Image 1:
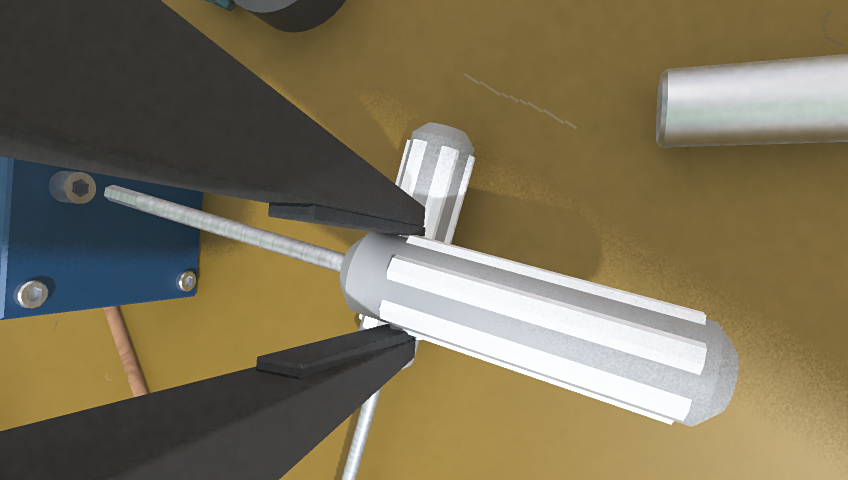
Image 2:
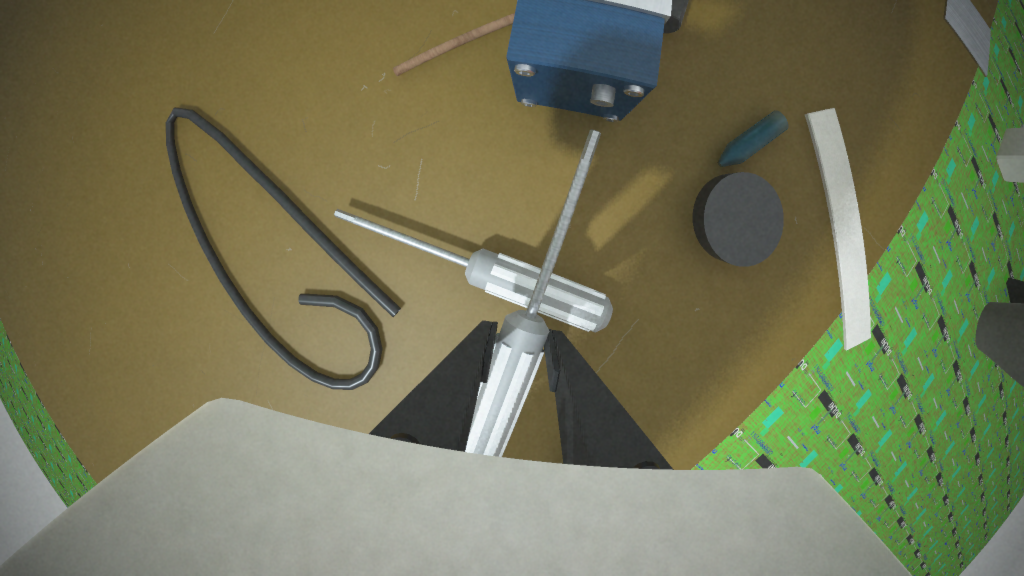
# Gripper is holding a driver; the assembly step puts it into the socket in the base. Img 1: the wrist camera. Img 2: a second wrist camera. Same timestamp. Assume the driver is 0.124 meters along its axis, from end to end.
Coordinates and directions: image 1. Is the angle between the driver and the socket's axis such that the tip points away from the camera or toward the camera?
toward
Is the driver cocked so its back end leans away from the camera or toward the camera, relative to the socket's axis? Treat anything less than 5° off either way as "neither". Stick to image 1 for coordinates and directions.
neither
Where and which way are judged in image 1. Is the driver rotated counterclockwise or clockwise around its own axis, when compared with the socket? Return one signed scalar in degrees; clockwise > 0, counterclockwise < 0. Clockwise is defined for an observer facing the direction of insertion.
2
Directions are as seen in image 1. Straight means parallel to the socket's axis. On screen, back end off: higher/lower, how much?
Lower, 9°
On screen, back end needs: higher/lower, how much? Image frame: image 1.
Higher, 9°
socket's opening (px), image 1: [80, 187]
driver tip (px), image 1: [110, 192]
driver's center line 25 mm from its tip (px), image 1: [195, 218]
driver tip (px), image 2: [595, 131]
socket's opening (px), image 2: [601, 103]
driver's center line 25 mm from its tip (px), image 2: [569, 205]
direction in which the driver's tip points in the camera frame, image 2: [0.32, -0.92, -0.24]
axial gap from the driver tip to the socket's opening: 9 mm
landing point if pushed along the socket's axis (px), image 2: [600, 103]
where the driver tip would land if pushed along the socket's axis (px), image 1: [83, 190]
